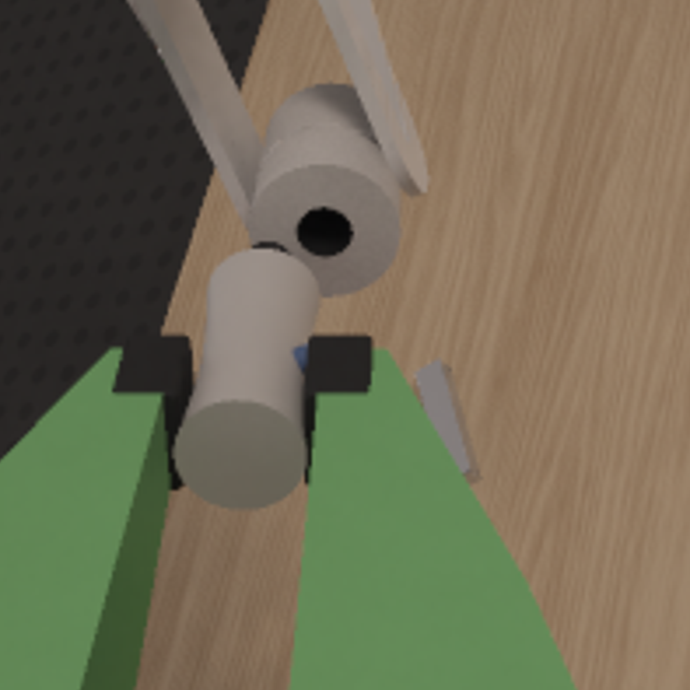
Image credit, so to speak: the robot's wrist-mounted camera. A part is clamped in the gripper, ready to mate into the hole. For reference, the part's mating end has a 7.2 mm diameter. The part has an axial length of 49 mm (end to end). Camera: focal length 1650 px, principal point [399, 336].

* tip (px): [268, 262]
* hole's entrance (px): [324, 232]
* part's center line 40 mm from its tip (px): [246, 414]
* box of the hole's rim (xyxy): [296, 207, 353, 256]
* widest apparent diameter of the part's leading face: 51 px
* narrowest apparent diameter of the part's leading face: 44 px
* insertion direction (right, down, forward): [0.02, -0.54, 0.84]
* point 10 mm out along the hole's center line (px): [320, 268]
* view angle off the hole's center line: 29 degrees
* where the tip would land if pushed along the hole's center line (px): [269, 261]
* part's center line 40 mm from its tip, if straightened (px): [242, 427]
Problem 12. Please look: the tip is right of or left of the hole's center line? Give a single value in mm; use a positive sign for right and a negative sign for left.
-7.2
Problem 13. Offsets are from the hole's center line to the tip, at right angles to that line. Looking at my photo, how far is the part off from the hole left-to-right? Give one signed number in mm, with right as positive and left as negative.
-7.2 mm
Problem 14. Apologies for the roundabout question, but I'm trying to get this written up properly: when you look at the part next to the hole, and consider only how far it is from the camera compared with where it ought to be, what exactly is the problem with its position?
It's too far from the camera
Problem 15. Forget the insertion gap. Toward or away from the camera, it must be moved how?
Toward the camera
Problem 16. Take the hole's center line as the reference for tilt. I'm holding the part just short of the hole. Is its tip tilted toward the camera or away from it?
Away from the camera.
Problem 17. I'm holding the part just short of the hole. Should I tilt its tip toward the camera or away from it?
Toward the camera.
